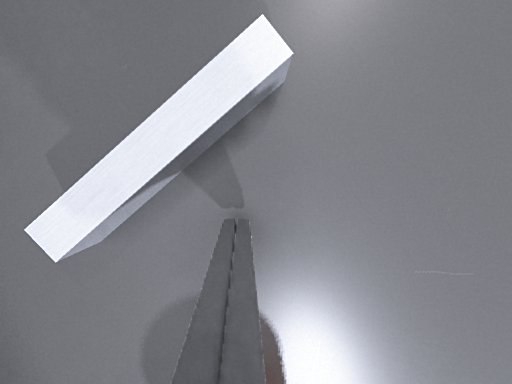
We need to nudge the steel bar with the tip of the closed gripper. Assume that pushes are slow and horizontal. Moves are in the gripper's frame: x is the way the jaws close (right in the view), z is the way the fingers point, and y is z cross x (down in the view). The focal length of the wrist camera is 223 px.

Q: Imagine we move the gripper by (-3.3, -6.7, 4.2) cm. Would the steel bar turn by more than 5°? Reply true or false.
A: true

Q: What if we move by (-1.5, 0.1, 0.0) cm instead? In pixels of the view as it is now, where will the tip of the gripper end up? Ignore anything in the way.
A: (208, 223)
